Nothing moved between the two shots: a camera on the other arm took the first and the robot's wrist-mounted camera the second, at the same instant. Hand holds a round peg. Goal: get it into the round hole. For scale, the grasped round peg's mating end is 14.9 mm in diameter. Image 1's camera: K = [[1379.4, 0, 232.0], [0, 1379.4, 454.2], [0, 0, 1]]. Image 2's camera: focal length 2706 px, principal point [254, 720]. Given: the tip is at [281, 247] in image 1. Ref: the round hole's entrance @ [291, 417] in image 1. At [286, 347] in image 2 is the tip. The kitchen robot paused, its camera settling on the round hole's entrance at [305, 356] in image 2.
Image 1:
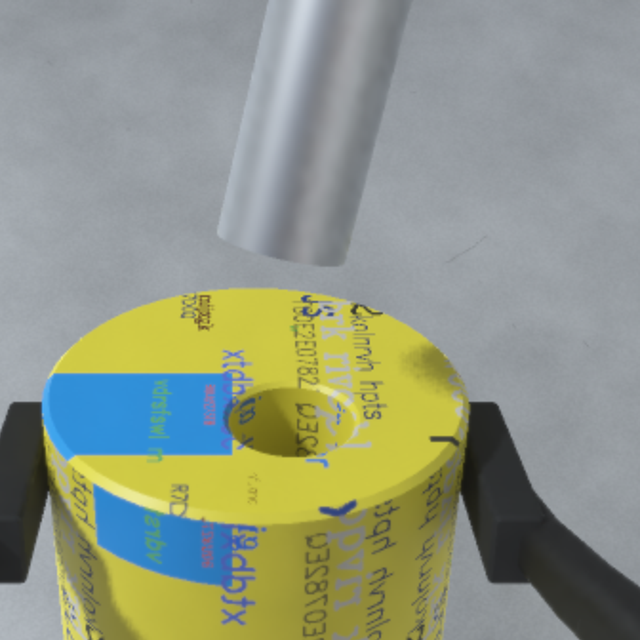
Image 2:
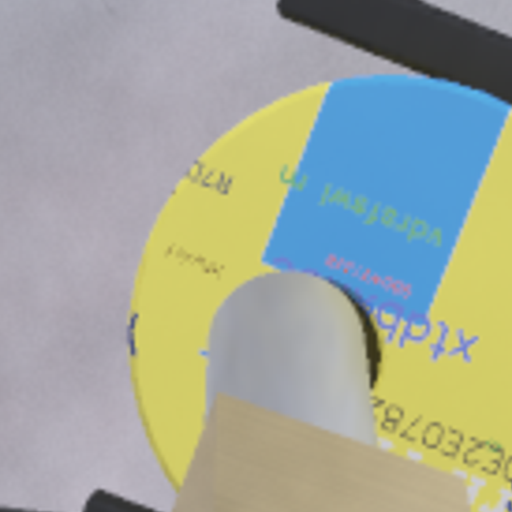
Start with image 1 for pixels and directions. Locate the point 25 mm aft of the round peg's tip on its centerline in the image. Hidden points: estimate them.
[335, 21]

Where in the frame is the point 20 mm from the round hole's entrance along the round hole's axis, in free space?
[296, 270]

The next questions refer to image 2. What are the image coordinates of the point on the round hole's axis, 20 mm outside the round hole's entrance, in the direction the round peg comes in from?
[272, 359]

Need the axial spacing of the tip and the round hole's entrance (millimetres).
22.4 mm

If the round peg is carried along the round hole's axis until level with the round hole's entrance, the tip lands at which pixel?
[321, 345]

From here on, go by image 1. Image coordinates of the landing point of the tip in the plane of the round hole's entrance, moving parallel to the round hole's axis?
[277, 412]

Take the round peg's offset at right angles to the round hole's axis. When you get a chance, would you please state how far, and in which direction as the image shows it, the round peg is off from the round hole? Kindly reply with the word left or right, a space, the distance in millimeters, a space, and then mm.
left 1.8 mm

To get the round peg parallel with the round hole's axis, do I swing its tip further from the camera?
Yes

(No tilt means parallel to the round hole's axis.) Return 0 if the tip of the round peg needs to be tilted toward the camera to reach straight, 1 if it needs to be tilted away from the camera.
1

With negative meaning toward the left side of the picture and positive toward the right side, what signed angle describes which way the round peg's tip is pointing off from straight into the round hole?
-12°

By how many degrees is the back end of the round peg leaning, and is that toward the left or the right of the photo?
12°, toward the right.

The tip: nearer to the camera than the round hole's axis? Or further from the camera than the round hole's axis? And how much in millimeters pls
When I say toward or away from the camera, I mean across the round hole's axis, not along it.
Further, 1.0 mm

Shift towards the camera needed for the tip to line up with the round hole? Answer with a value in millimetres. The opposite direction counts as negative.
1.0
